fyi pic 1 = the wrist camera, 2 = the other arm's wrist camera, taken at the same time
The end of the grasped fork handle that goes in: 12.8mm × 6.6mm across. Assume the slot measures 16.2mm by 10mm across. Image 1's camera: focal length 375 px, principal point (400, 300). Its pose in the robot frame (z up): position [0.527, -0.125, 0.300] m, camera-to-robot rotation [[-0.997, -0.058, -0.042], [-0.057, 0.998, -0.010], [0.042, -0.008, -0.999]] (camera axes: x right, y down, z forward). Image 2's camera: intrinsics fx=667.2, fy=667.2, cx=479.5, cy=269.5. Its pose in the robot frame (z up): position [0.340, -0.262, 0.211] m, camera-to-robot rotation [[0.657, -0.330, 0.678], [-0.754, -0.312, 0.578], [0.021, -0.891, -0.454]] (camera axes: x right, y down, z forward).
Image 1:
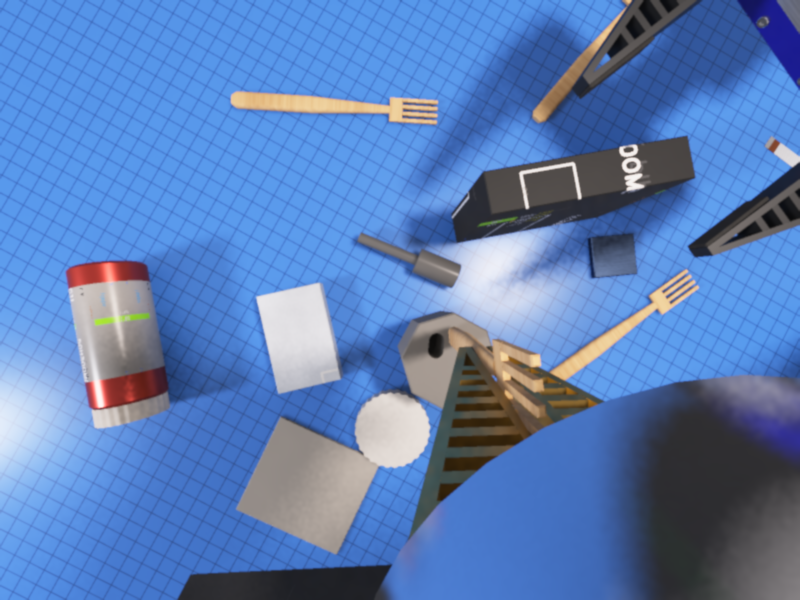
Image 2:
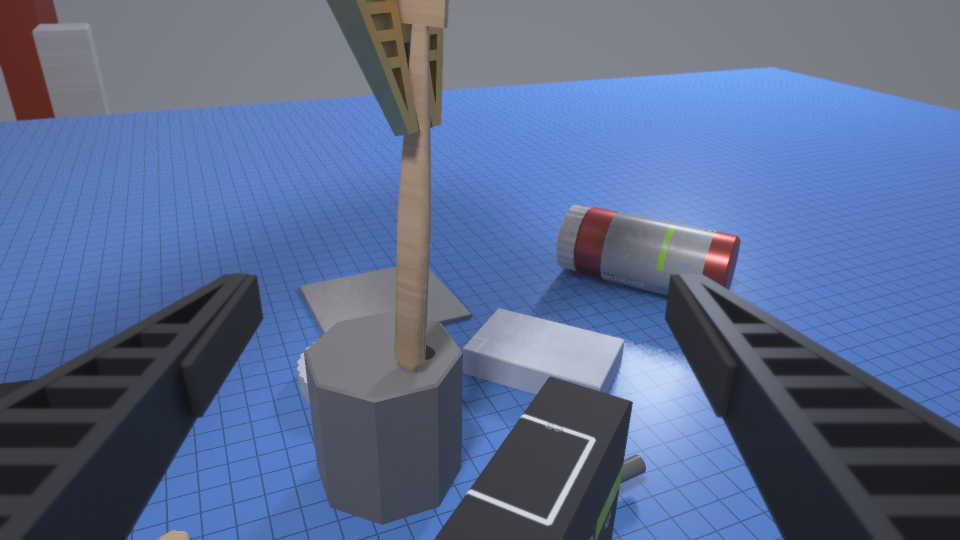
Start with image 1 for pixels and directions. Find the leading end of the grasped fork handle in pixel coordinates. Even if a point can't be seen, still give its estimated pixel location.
(453, 336)
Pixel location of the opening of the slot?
(436, 345)
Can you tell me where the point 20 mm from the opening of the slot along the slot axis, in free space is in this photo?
(441, 349)
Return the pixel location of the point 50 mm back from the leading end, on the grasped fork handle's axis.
(464, 344)
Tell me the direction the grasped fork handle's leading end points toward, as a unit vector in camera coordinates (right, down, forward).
[0.03, 0.02, 1.00]
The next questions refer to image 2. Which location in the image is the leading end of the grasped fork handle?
(409, 367)
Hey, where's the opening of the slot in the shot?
(417, 350)
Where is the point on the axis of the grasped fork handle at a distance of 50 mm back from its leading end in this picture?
(413, 245)
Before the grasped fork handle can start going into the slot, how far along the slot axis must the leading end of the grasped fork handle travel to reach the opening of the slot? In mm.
0.5 mm
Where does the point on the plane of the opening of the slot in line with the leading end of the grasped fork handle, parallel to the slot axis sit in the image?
(409, 368)
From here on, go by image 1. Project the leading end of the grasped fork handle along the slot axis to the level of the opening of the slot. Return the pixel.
(453, 336)
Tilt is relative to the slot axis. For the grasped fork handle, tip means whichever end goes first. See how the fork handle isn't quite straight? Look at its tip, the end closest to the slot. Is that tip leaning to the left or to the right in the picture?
Right
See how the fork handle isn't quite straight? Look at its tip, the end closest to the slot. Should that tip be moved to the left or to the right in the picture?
Left
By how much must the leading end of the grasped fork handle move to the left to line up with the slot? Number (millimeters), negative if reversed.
11.0
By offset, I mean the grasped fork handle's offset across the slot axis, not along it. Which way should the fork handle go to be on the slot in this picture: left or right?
left
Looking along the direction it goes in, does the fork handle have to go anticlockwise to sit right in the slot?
No
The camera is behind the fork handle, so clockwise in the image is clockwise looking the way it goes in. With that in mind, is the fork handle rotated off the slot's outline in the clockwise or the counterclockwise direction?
It's rotated off in the counterclockwise direction.
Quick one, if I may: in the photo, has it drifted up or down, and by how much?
Up, 6.1 mm
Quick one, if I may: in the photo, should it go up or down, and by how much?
Down, 6.1 mm
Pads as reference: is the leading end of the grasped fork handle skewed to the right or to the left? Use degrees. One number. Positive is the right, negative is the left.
4
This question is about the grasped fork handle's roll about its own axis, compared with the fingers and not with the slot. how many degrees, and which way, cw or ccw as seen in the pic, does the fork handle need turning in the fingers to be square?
5° cw
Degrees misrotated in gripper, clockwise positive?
-5°
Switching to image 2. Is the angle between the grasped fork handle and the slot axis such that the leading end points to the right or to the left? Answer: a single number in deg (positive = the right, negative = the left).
-3
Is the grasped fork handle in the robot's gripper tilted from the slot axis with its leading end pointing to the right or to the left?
left
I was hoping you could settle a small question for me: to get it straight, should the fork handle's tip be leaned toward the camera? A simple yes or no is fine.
No
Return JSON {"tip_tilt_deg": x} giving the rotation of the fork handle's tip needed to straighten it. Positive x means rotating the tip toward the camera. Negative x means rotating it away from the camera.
{"tip_tilt_deg": -3}
